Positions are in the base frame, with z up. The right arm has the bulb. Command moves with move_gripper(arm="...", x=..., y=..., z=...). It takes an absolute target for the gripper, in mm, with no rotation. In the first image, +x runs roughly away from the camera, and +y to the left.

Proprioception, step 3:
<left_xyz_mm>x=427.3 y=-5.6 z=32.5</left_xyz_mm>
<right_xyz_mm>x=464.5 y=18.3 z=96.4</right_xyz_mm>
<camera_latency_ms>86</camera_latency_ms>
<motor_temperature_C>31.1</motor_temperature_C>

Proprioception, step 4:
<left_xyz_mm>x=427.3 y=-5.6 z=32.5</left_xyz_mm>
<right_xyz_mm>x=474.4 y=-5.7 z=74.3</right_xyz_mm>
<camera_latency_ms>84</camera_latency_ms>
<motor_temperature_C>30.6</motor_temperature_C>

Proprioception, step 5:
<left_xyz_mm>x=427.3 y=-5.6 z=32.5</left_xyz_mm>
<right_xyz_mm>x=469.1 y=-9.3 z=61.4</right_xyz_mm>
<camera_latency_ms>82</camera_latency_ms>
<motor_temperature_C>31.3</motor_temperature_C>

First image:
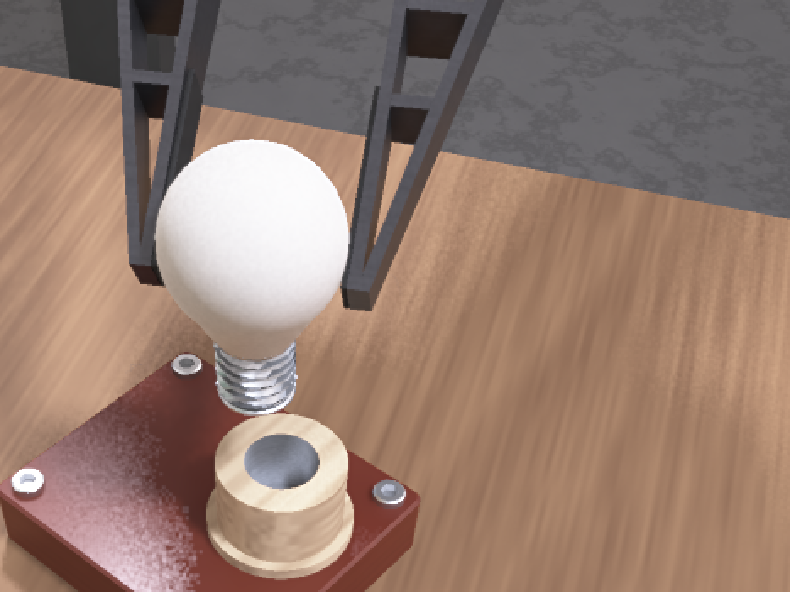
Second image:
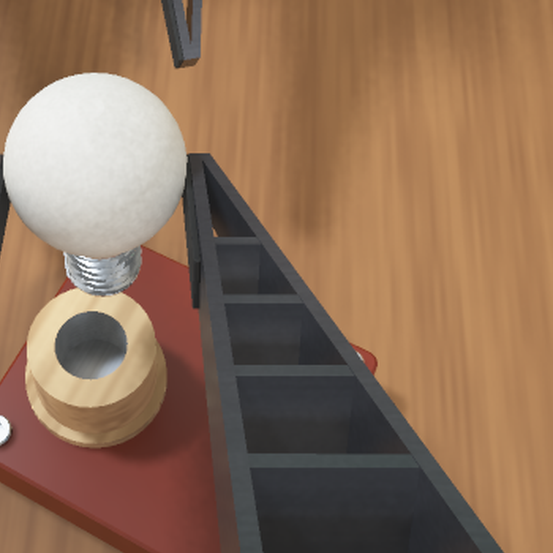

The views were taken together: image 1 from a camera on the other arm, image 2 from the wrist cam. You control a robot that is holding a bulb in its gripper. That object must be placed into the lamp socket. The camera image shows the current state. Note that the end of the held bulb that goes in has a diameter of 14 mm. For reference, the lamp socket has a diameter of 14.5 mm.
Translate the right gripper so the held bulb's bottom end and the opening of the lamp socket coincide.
move_gripper(arm="right", x=473.1, y=-14.7, z=38.5)
